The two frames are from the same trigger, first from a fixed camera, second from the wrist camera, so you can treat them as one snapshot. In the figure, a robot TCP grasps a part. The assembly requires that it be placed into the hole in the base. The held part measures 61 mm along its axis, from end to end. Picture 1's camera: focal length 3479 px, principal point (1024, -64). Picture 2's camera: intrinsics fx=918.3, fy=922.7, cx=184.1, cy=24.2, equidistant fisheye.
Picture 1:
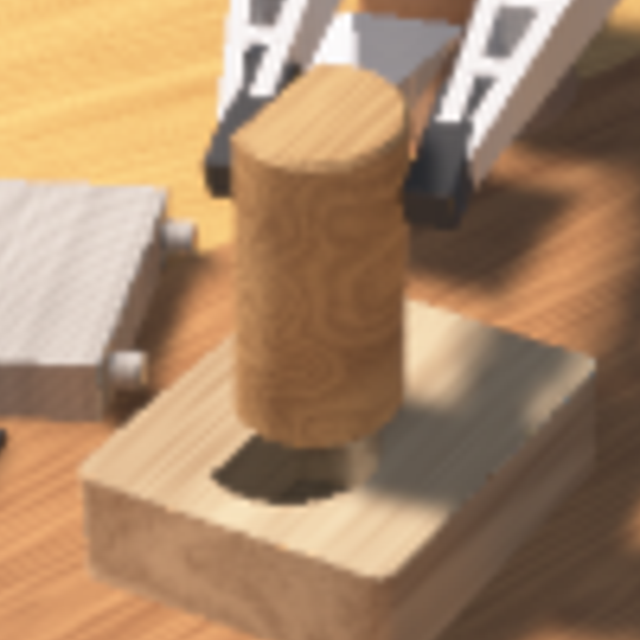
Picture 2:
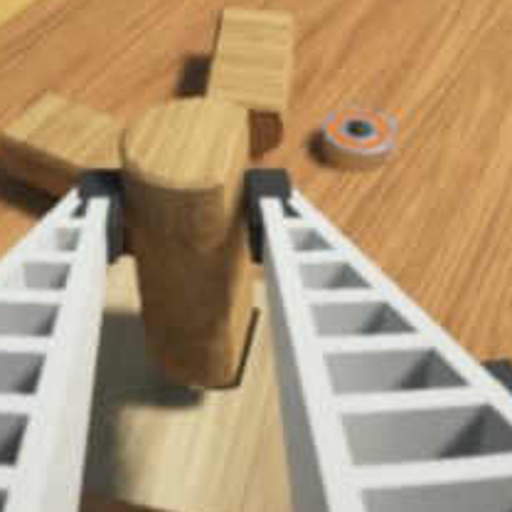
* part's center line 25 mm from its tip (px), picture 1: (317, 281)
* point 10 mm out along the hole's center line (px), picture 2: (217, 316)

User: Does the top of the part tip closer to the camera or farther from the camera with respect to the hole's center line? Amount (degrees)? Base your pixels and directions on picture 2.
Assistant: 4 deg farther

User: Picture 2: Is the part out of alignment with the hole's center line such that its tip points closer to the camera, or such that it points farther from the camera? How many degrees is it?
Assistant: 4 deg closer
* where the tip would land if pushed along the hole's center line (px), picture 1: (318, 431)
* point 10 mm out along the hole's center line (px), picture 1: (292, 403)
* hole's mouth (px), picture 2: (216, 341)
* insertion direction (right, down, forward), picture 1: [-0.06, 0.88, 0.47]
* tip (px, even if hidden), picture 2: (209, 341)
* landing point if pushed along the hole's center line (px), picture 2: (208, 361)
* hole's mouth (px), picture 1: (294, 451)
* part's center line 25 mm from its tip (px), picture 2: (203, 267)
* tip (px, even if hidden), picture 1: (316, 394)

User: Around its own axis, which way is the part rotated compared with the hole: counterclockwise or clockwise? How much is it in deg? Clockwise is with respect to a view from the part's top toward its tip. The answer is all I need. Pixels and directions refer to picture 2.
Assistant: 1 deg counterclockwise

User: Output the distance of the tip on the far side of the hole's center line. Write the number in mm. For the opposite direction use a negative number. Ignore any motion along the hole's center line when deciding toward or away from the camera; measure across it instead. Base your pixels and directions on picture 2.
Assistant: -6
